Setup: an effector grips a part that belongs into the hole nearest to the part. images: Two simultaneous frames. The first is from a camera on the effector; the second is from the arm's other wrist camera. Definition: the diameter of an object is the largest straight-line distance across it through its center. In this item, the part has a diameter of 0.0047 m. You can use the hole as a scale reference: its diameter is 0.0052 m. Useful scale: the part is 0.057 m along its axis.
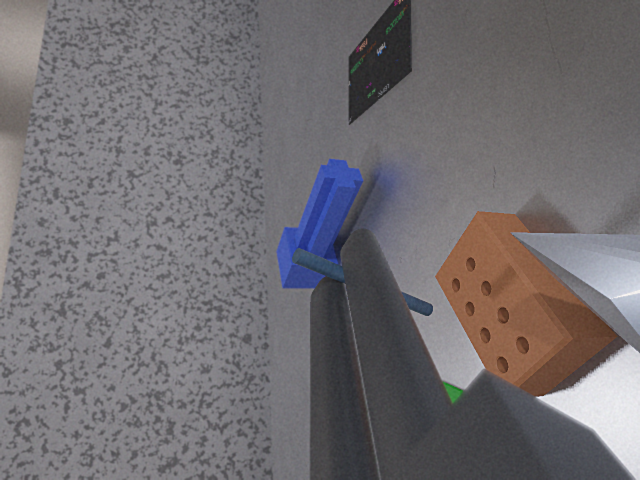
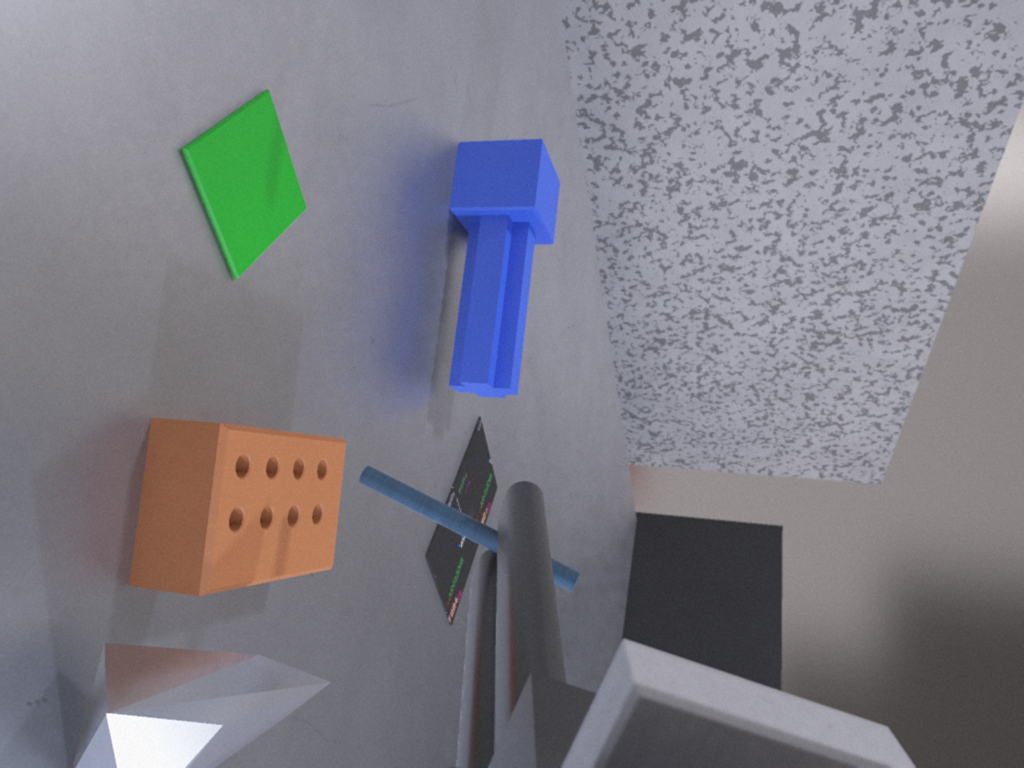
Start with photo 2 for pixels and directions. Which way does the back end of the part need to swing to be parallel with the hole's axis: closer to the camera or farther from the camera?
Closer

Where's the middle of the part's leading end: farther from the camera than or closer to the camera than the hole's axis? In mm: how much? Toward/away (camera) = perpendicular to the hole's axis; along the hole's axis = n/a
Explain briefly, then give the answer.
Photo 2: tip at [364, 474], hole at [299, 468]
Photo 1: tip at [428, 309], hole at [469, 308]
Let g be the gap along the axis, d the offset away from photo 2's camera, and s the offset downward in photo 2
s ≈ -0.1 mm
In photo 2 it looks 15.4 mm out along the axis: 0.86 g + 0.51 d = 15.4
In photo 1 it looks 0.1 mm across the axis (down is positive): -0.81 d - 0.59 s = 0.1
Solving: g = 17.9 mm, d = -0.1 mm
Answer: Closer, 0.1 mm
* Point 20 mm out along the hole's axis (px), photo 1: [423, 309]
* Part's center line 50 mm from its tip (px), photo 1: [315, 263]
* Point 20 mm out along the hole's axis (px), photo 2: [372, 475]
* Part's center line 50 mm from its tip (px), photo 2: [549, 568]
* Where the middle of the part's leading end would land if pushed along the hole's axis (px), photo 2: [299, 468]
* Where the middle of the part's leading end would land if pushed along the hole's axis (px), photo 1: [469, 309]
